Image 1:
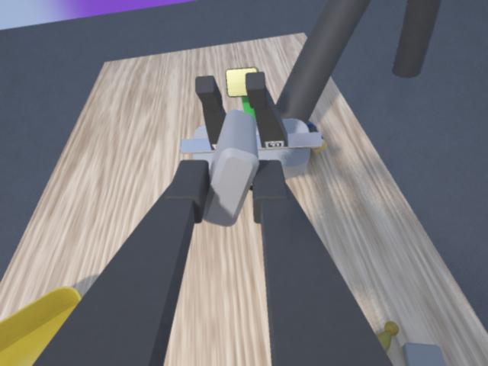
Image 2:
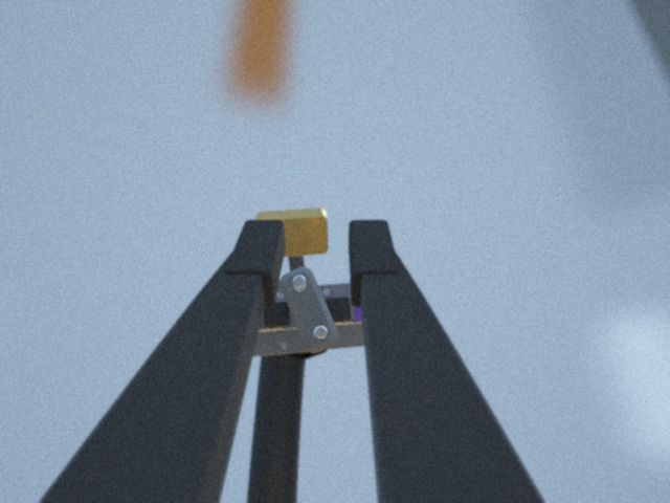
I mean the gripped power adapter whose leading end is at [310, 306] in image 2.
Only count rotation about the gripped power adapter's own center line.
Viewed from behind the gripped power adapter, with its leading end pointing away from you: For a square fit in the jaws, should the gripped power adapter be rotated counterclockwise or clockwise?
counterclockwise

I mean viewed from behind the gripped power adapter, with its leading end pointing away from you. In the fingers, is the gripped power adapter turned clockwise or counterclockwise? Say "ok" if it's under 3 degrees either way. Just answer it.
clockwise

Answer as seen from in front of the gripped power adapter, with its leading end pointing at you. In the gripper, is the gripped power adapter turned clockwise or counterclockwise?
counterclockwise
